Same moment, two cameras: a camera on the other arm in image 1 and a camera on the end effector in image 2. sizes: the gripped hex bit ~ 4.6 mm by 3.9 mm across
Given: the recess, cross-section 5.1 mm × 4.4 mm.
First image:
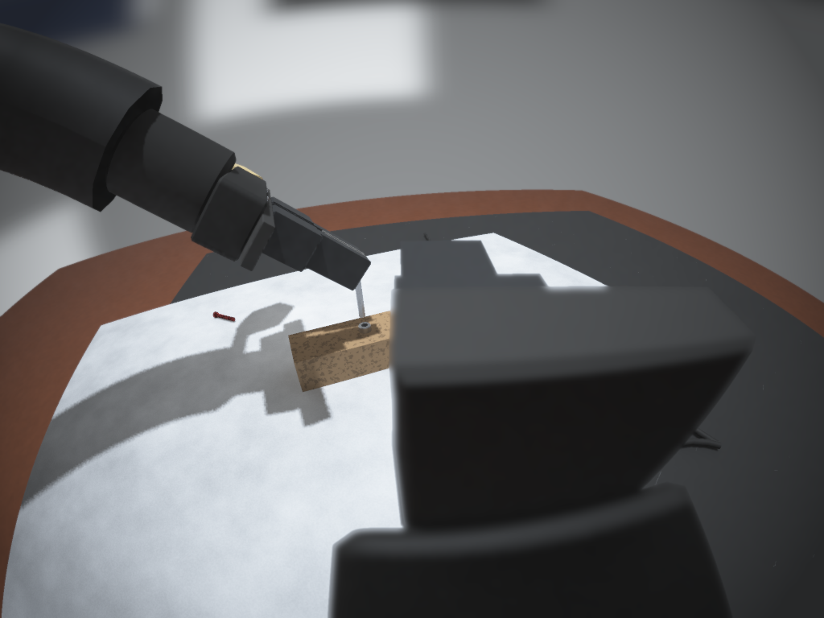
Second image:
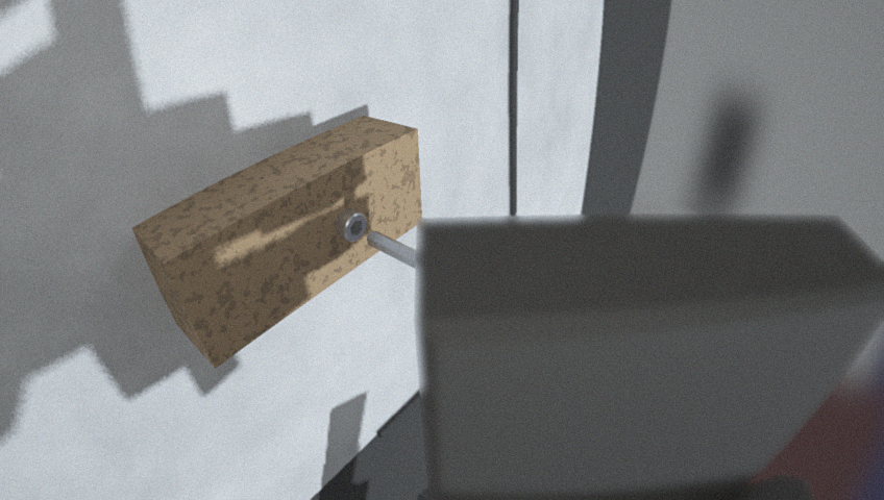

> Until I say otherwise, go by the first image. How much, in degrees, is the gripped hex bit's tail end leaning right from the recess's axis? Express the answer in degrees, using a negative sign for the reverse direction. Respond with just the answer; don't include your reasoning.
-1
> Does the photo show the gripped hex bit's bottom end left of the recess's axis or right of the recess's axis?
Left
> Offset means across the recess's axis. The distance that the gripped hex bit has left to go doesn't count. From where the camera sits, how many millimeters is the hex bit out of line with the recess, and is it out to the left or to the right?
0.7 mm, to the left
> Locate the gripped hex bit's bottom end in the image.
[362, 316]
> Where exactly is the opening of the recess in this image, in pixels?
[364, 325]
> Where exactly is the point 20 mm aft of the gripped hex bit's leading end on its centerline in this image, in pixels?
[358, 289]
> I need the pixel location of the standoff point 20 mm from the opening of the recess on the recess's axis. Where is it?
[361, 298]
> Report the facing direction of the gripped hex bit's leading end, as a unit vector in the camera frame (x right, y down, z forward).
[0.05, 0.86, 0.51]
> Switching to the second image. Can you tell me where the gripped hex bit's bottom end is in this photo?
[371, 237]
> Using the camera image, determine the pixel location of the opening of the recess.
[356, 228]
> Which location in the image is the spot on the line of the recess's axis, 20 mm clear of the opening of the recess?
[409, 253]
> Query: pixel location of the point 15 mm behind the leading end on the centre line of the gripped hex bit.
[412, 257]
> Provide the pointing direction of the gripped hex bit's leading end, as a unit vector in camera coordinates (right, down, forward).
[-0.78, -0.36, 0.51]
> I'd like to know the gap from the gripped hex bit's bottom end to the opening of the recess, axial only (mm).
6.9 mm
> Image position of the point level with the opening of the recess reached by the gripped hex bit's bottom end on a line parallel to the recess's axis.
[354, 229]
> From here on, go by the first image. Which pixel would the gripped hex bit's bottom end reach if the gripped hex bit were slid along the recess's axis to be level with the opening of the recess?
[363, 325]
